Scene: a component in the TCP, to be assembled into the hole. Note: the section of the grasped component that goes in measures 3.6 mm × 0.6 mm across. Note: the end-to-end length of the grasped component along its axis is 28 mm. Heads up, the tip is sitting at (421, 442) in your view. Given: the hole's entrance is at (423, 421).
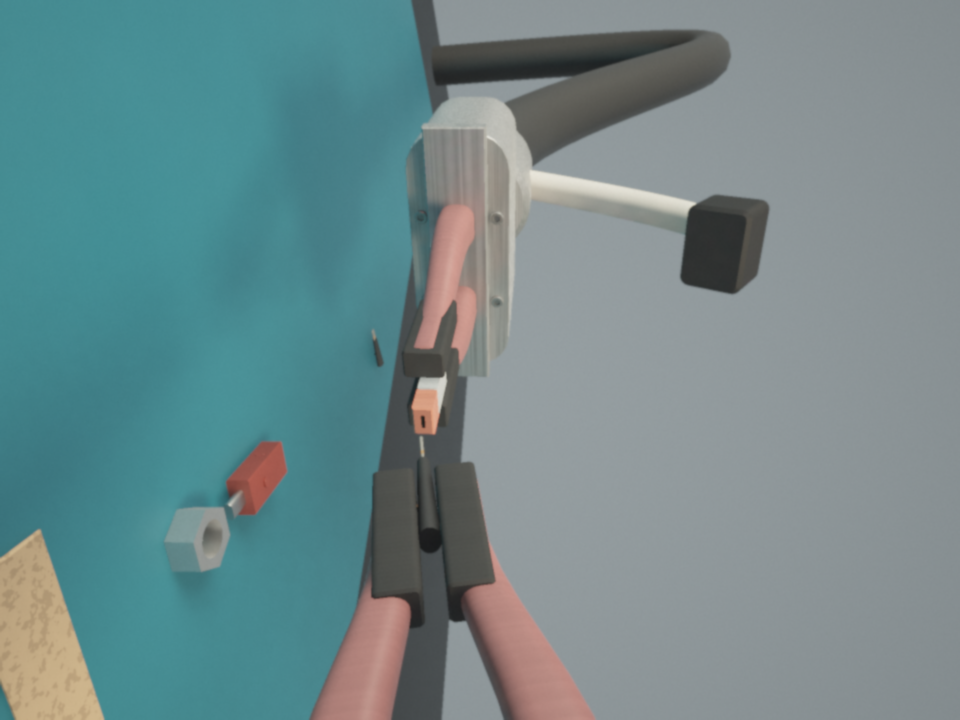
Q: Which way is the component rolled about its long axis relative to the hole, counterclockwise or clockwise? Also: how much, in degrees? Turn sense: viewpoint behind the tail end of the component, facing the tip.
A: 0°

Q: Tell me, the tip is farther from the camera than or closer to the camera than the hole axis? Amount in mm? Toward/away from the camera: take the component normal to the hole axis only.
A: 5.8 mm closer

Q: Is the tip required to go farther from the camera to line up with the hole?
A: Yes

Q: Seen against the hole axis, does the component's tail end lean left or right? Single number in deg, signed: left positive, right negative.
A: -12

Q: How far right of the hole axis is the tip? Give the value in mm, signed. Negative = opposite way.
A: 0.8

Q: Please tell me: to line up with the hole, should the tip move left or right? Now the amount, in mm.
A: 0.8 mm left
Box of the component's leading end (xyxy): [419, 436, 423, 448]
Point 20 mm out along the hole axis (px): (408, 478)
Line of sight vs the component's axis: 41°
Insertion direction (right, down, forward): [0.09, -0.55, 0.83]
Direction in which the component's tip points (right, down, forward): [-0.14, -0.55, 0.82]
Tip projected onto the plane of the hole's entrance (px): (430, 404)
